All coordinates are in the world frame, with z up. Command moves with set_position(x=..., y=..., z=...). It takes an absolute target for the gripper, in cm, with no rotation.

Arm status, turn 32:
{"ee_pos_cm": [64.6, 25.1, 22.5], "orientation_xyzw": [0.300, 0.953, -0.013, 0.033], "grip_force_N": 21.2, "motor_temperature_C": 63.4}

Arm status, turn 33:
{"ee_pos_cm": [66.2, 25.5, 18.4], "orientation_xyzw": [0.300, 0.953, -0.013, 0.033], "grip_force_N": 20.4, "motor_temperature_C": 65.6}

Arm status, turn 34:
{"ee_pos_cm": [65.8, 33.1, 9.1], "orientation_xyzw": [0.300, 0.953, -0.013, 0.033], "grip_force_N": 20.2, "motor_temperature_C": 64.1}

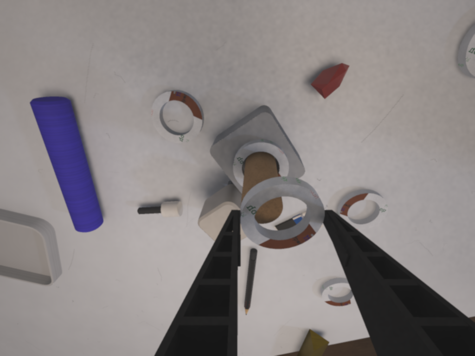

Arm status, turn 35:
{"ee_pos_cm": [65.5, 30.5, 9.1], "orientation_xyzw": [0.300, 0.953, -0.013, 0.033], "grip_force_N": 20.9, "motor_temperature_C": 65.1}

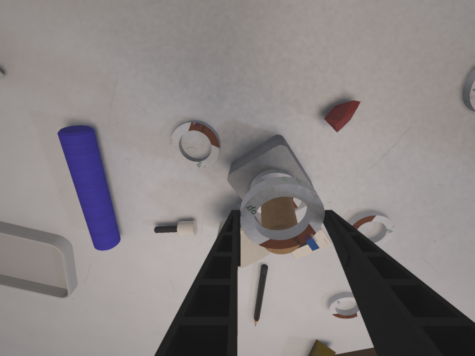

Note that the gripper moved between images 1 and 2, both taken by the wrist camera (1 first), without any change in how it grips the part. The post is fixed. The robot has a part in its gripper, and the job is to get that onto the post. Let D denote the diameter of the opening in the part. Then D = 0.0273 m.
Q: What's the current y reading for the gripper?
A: 30.5 cm

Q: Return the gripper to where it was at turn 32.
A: set_position(x=64.6, y=25.1, z=22.5)
